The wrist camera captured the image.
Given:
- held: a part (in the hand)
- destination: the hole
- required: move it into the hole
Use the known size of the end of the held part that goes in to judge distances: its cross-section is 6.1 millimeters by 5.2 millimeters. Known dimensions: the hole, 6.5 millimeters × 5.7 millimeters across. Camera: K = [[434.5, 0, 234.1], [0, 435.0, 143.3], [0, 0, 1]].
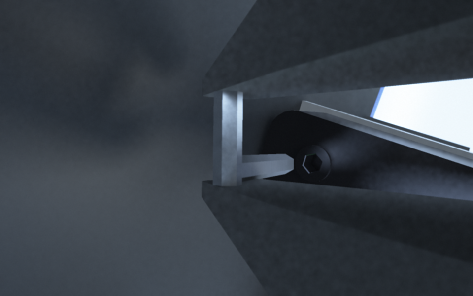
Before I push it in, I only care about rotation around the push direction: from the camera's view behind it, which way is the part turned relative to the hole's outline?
Counterclockwise

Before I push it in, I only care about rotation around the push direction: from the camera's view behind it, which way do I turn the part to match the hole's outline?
Clockwise

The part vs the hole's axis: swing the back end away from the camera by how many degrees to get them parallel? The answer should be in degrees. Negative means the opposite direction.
9

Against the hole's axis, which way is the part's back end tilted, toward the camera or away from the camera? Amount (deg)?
9 degrees toward

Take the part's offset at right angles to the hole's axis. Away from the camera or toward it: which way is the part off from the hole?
away

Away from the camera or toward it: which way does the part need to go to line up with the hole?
toward

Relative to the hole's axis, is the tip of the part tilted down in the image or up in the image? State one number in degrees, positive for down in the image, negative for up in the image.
1
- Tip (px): (285, 163)
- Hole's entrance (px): (312, 163)
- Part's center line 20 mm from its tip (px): (265, 166)
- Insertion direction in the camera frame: [0.50, -0.04, 0.86]
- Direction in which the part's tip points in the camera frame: [0.37, 0.01, 0.93]
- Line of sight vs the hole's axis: 20 degrees
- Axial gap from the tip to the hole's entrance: 14.3 mm
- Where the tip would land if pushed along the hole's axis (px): (302, 160)
